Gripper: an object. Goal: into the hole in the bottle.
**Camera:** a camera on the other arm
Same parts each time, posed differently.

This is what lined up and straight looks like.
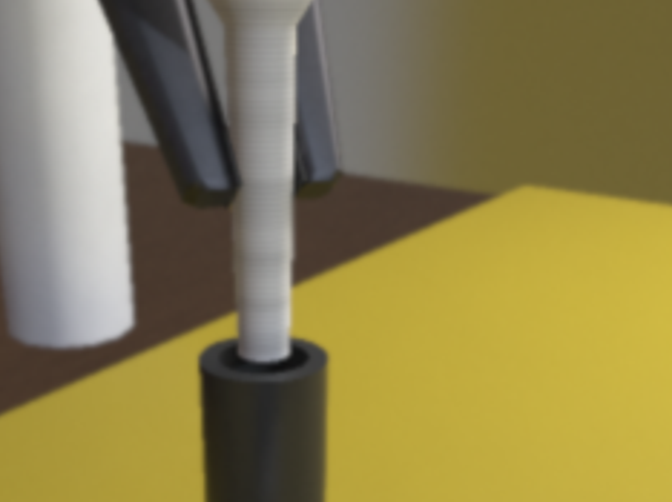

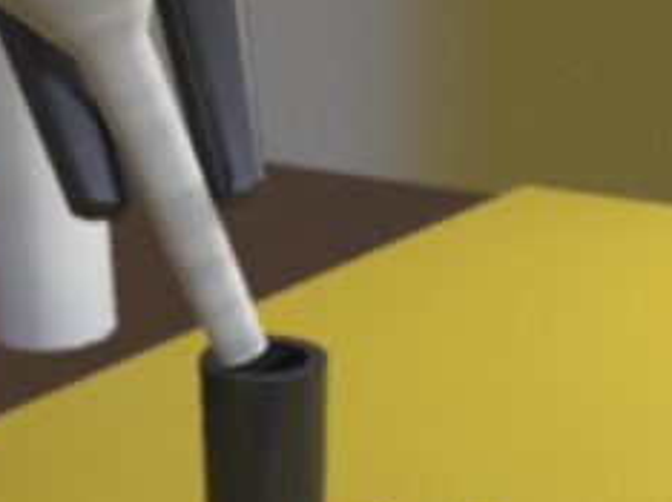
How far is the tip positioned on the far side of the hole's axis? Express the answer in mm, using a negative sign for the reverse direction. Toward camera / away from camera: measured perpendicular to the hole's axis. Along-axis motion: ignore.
-1
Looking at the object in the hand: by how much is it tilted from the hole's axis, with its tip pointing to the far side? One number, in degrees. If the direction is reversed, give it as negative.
4
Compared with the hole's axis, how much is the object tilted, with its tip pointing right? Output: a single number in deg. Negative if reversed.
20

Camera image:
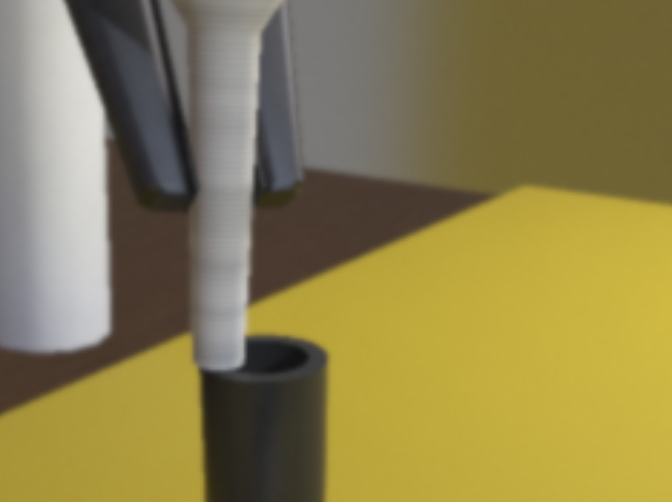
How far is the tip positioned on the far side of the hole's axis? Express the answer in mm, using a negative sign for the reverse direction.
-2
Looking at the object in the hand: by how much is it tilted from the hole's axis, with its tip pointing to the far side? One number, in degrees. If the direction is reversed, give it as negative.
-1
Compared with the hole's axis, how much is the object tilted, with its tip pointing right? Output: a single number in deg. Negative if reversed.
-3

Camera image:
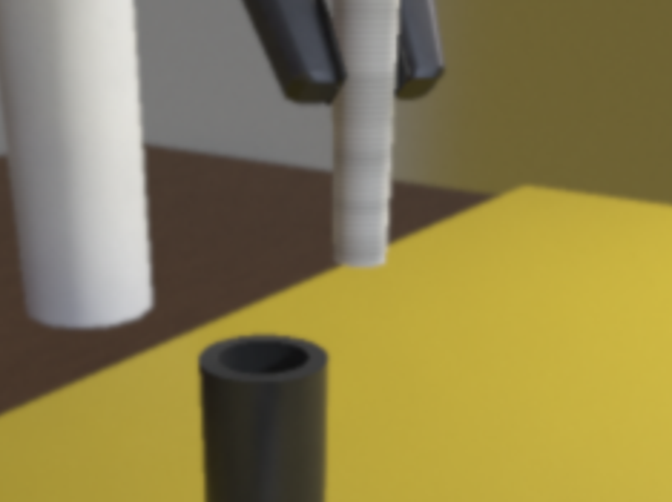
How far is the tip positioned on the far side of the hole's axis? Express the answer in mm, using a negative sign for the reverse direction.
3
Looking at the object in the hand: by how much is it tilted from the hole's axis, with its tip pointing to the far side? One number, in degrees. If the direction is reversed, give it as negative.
-1
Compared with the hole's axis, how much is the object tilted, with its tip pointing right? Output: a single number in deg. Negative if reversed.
1

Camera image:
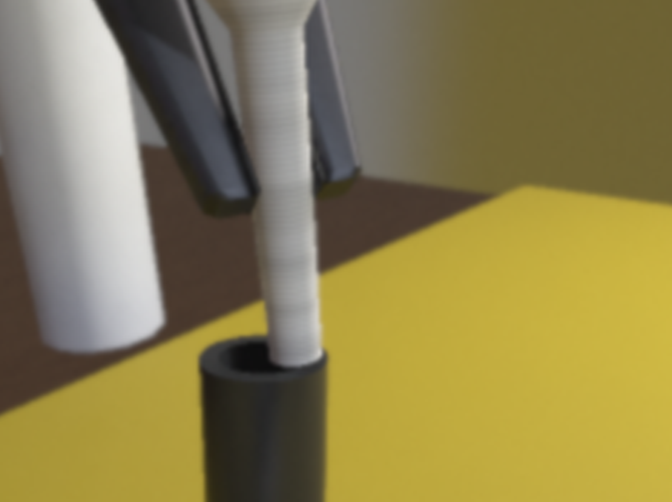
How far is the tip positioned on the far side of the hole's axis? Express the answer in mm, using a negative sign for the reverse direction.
-1
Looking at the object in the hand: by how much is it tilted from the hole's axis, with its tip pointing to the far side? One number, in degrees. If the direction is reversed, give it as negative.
1
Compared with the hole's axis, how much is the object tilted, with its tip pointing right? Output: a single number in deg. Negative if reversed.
5

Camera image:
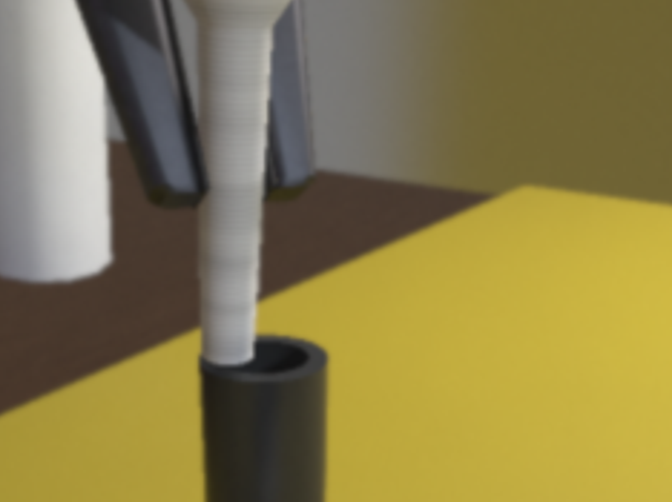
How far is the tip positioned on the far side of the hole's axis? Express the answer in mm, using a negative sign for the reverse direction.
-2
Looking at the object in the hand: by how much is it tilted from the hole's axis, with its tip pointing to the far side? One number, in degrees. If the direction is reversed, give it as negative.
4
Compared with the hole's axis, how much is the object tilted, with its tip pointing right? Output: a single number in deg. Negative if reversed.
-3

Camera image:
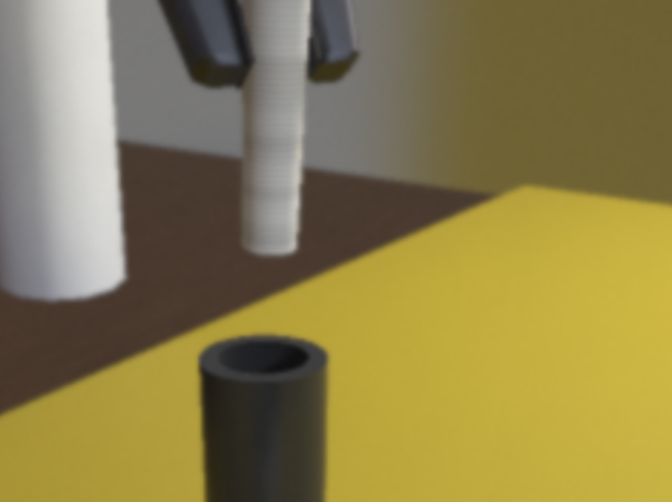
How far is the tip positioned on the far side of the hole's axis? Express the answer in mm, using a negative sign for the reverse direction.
1
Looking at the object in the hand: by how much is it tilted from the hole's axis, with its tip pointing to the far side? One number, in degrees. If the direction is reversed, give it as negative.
3
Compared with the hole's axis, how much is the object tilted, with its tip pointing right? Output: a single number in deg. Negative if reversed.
-2

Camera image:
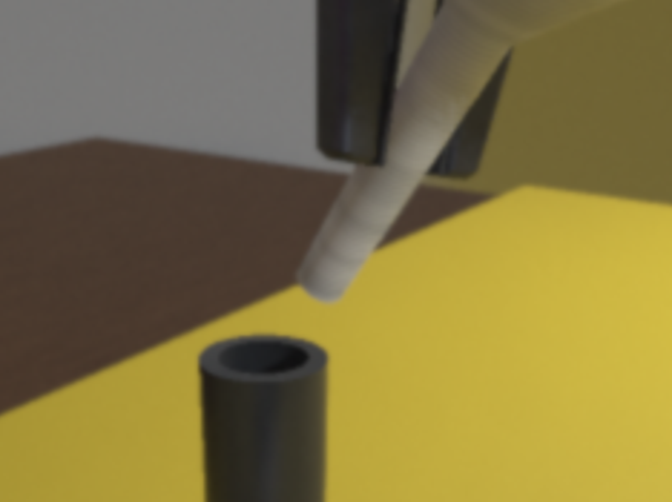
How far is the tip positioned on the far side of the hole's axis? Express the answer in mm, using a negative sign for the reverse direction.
3
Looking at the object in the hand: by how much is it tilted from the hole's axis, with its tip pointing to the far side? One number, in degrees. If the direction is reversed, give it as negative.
25
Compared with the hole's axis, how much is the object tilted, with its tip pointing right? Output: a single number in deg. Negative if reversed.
-23
